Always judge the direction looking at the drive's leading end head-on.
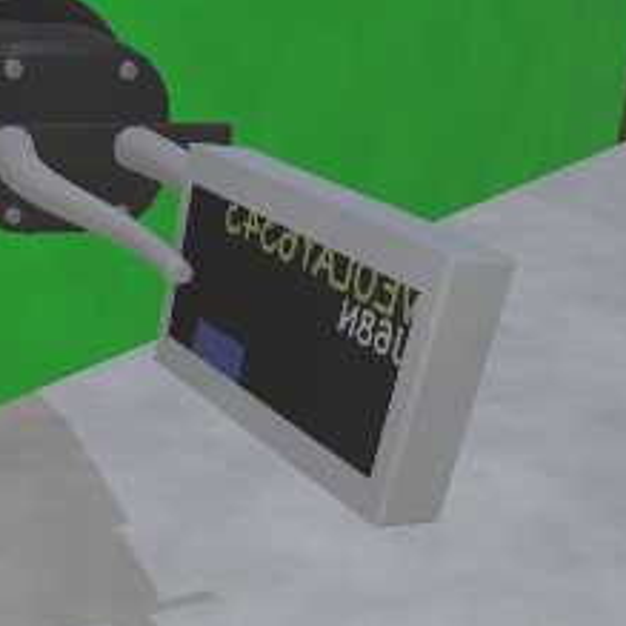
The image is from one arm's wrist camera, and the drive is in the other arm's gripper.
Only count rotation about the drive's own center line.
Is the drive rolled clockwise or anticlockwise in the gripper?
Clockwise
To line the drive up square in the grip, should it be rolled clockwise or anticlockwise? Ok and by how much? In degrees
Anticlockwise, 6 degrees
